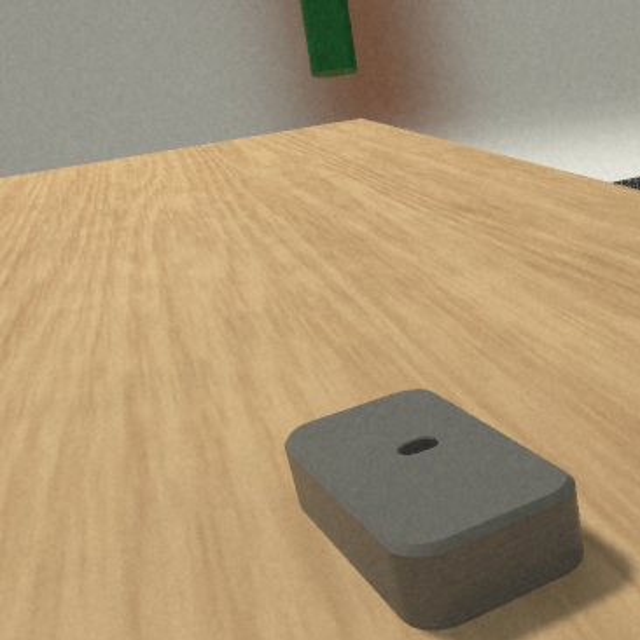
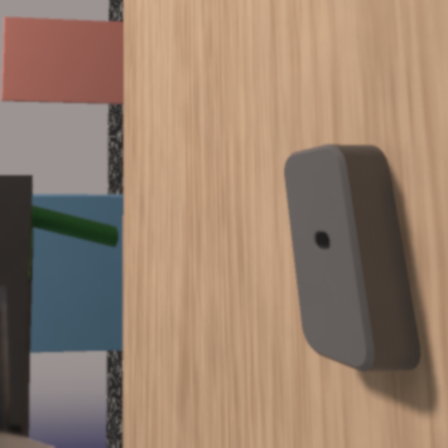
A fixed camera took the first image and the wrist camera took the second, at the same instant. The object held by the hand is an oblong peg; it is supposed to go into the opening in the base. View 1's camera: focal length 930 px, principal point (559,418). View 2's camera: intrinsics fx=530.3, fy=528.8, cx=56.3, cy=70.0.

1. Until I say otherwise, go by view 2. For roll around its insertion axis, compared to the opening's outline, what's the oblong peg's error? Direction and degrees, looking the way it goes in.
Clockwise 33.9°

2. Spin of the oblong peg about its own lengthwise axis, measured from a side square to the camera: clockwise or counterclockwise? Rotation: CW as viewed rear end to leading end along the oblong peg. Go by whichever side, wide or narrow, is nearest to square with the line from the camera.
clockwise

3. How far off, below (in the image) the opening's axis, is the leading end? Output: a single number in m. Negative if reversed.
-0.0018

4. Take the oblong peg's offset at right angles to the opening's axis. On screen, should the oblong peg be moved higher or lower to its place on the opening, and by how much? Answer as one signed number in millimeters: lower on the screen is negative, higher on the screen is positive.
-1.8 mm

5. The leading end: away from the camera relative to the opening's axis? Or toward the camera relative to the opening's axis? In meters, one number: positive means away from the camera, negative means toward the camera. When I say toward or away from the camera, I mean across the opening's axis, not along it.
0.0011

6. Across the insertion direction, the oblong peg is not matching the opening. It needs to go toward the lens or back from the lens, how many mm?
Toward the lens, 1.1 mm.

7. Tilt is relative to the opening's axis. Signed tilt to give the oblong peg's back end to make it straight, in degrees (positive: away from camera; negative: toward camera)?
+8.6°

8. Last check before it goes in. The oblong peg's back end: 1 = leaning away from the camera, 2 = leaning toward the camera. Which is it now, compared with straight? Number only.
2

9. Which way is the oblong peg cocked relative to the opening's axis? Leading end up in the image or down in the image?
down
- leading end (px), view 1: (334,72)
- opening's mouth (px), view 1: (418,445)
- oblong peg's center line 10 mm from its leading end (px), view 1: (327,22)
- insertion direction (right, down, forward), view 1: [0.12, 0.90, 0.41]
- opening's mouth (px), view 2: (321,240)
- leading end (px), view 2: (114,236)
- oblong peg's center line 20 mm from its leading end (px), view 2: (67,224)
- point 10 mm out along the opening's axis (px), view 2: (298,240)
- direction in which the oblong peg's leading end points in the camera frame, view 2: [0.94, 0.29, 0.18]
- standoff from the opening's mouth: 0.0864 m
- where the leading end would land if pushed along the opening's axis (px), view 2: (319,236)
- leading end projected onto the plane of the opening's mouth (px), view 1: (411,444)

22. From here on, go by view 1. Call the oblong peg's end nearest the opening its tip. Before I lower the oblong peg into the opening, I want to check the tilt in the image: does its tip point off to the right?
No

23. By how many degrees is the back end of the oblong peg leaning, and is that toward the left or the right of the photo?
3.0°, toward the right.
